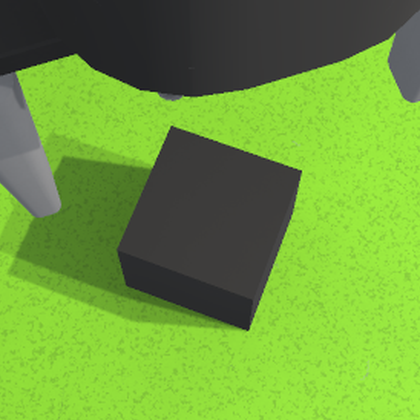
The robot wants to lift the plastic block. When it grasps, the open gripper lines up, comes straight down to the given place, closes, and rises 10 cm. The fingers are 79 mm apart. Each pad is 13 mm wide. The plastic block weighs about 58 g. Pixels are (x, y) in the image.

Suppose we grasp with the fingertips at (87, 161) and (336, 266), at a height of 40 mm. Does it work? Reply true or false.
false
